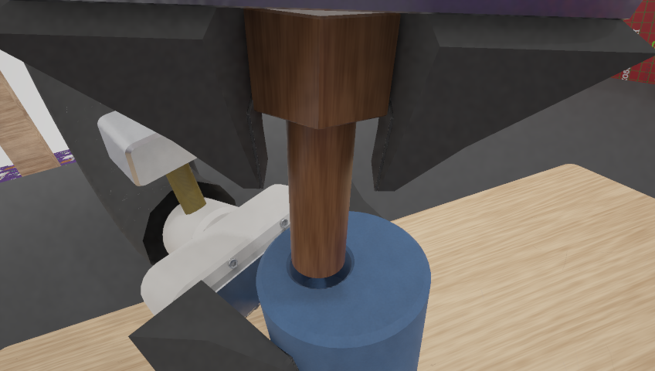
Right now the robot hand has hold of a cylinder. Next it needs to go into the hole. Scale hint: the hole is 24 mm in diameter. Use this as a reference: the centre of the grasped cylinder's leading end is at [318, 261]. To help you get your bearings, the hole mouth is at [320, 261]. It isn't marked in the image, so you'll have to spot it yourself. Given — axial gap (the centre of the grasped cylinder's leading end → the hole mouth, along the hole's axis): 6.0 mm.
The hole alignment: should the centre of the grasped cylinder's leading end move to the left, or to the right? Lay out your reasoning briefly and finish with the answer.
Tip at [318, 261], hole at [320, 261]
Gap along the axis ≈ 6.0 mm
Pushed straight in, it lands at [319, 272]
Its miss has a component of 2.0 px to the left
Scale that way ≈ 2.65 px/mm
Offset = 2.0 / 2.65 = 0.8 mm
So: Right
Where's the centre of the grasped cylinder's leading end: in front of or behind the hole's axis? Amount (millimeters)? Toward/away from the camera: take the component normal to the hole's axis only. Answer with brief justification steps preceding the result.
Tip at [318, 261], hole at [320, 261]
Gap along the axis ≈ 6.0 mm
Pushed straight in, it lands at [319, 272]
Its miss has a component of 10.7 px toward the viewer
Scale that way ≈ 2.01 px/mm
Offset = 10.7 / 2.01 = 5.3 mm
So: In front, 5.3 mm
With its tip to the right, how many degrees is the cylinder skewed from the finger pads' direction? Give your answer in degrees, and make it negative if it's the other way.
0
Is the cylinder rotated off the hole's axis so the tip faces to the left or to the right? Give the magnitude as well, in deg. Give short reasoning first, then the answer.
Tip at [318, 261]
50 mm back along its center line: [320, 135]
If it were straight, that would be at [303, 135]
The difference has a component of 17.1 px to the right
At about 3.59 px/mm, that's 17.1 / 3.59 = 4.8 mm
Its tail end leans asin(4.8 / 50) = 6° that way, so its tip points to the left
So: Left, 6 degrees
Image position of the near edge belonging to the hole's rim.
[323, 286]
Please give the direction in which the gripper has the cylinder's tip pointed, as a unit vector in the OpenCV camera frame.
[-0.03, 0.82, 0.57]
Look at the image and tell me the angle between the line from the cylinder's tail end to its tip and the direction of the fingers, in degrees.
17 degrees
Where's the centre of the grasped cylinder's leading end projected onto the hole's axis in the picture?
[319, 250]
